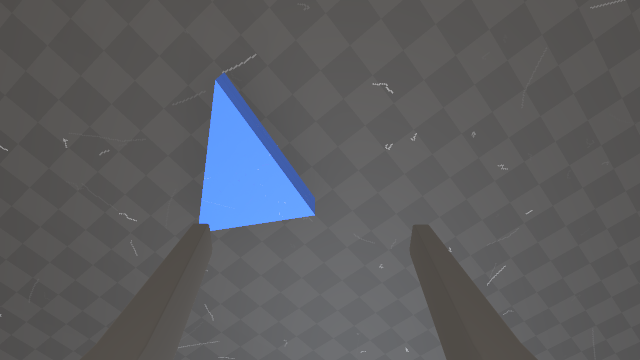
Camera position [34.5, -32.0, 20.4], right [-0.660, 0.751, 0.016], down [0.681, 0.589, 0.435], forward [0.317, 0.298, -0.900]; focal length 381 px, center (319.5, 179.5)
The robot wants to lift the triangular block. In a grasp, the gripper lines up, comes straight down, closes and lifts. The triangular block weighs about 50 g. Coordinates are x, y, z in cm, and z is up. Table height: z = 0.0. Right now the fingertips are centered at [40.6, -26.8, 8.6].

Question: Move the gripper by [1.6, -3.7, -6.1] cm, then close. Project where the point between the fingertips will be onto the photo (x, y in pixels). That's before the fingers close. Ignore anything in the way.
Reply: [234, 146]

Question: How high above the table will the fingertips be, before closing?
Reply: 2.4 cm

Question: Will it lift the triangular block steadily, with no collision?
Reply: No

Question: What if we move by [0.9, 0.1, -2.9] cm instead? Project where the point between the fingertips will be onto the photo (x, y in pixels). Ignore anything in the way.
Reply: [299, 215]

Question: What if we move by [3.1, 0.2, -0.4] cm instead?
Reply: [264, 281]
